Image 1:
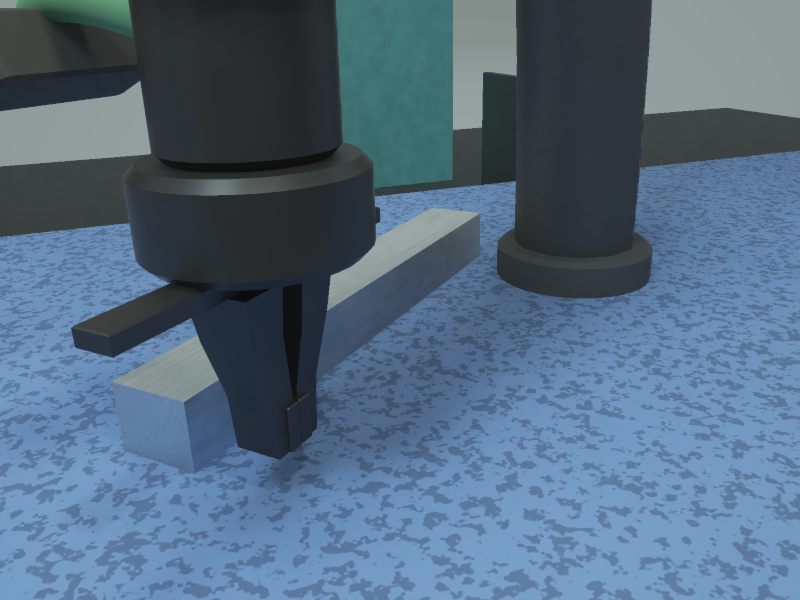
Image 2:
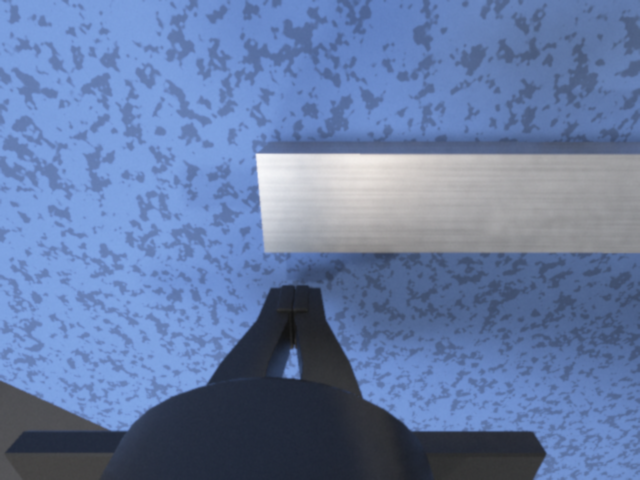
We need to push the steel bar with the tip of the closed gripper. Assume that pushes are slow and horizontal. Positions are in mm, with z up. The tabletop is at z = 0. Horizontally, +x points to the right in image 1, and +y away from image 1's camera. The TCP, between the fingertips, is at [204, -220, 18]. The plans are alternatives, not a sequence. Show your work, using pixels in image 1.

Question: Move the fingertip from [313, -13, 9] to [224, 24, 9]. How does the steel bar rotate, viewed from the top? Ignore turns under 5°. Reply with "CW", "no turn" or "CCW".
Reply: Center of mass: [349, 300]
Path: [514, 259] to [368, 244]
Looking along the push, its line passes 105 mm right of the center of mass.
Pushing on the right turns it counterclockwise.
Answer: CCW

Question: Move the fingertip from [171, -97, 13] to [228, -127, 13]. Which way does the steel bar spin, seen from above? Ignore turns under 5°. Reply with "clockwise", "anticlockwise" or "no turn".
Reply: Center of mass: [349, 300]
Path: [251, 312] to [364, 334]
Looking along the push, its line passes 30 mm right of the center of mass.
Pushing on the right turns it counterclockwise.
Answer: anticlockwise

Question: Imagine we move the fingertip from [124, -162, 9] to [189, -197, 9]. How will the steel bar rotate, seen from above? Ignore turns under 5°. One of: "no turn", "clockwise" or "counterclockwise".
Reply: Center of mass: [349, 300]
Path: [107, 383] to [250, 424]
Looking along the push, its line passes 110 mm right of the center of mass.
Pushing on the right turns it counterclockwise.
Answer: counterclockwise

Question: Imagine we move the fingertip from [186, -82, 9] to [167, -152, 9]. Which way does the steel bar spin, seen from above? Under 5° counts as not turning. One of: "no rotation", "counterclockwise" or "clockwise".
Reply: Center of mass: [349, 300]
Path: [285, 307] to [218, 371]
Looking along the push, its line passes 34 mm right of the center of mass.
The fingertip meets that side 77° from head-on, so it slides along it, and the force ends up near the center of mass.
Answer: no rotation

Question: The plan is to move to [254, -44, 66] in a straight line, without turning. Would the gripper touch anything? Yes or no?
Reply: Path of the gripper's tip: [278, 437] to [415, 179]
Height above the table: 18 mm to 66 mm
Nothing is in the way.
Answer: No

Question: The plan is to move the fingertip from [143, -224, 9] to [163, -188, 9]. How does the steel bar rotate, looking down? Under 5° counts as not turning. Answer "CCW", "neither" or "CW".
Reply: Center of mass: [349, 300]
Path: [96, 471] to [185, 414]
The line of the push goes through the center of mass.
That leaves almost no lever to turn it.
Answer: neither

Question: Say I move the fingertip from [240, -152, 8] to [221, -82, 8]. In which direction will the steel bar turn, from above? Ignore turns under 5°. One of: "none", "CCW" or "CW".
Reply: Center of mass: [349, 300]
Path: [390, 367] to [355, 306]
Looking along the push, its line passes 4 mm right of the center of mass.
That leaves almost no lever to turn it.
Answer: none

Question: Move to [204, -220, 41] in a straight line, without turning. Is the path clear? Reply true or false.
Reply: Path of the gripper's tip: [278, 437] to [271, 374]
Height above the table: 18 mm to 41 mm
Nothing is in the way.
Answer: true
